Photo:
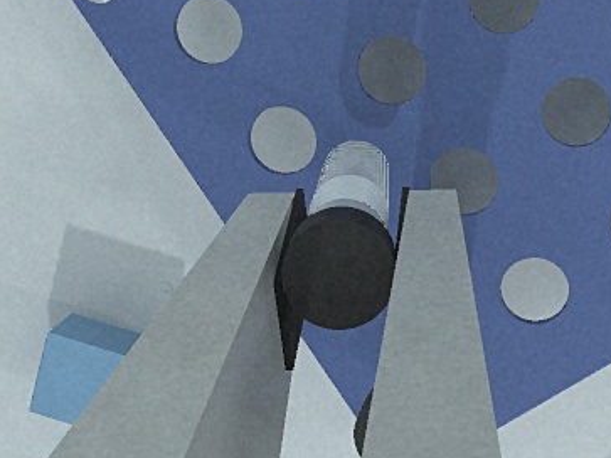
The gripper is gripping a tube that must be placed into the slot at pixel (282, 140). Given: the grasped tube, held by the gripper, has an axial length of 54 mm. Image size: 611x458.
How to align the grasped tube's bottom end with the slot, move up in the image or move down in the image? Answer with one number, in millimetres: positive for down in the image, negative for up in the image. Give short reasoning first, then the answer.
Leading end at (356, 171), slot at (282, 140)
Gap along the axis ≈ 5.7 mm
Pushed straight in, it lands at (363, 164)
Its miss has a component of 22.5 px down in the image
Scale that way ≈ 6.44 px/mm
Offset = 22.5 / 6.44 = 3.5 mm
Answer: -3.5

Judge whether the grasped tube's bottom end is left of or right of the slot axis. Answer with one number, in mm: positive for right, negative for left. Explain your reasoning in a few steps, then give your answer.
Leading end at (356, 171), slot at (282, 140)
Gap along the axis ≈ 5.7 mm
Pushed straight in, it lands at (363, 164)
Its miss has a component of 80.5 px right
Scale that way ≈ 6.46 px/mm
Offset = 80.5 / 6.46 = 12.5 mm
Answer: 12.5
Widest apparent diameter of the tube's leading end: 60 px
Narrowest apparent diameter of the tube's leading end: 58 px
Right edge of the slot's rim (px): (316, 141)
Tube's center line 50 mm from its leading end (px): (340, 263)
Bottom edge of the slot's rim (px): (283, 174)
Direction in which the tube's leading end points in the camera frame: [-0.07, -0.17, 0.98]
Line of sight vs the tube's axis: 12°
